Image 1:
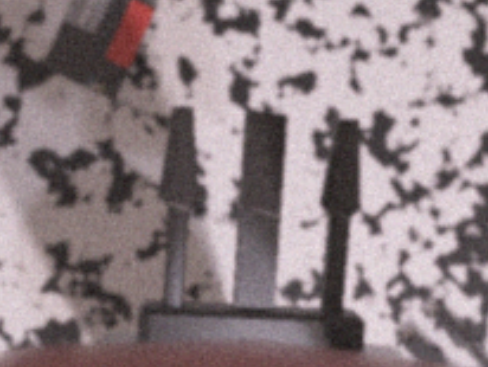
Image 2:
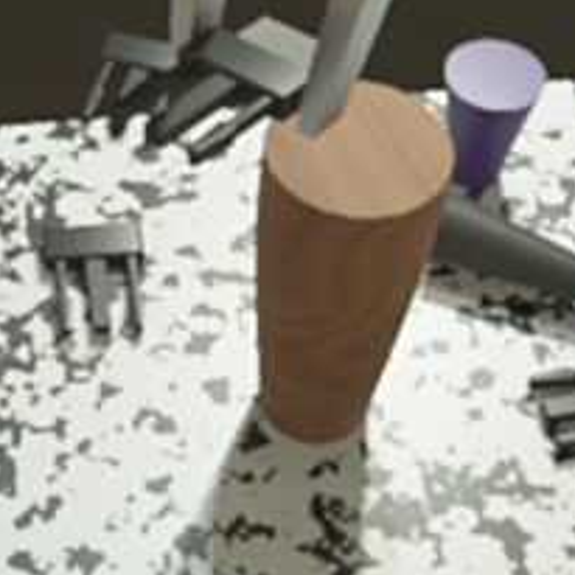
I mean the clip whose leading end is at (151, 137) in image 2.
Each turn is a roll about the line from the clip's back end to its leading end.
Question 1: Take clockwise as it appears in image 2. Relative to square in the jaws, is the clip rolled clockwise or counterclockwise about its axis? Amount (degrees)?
6° counterclockwise

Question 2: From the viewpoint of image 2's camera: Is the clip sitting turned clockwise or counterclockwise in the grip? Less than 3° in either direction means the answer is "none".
Counterclockwise

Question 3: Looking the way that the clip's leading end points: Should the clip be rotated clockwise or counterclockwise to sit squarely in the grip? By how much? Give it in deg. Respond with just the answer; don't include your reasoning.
6° counterclockwise
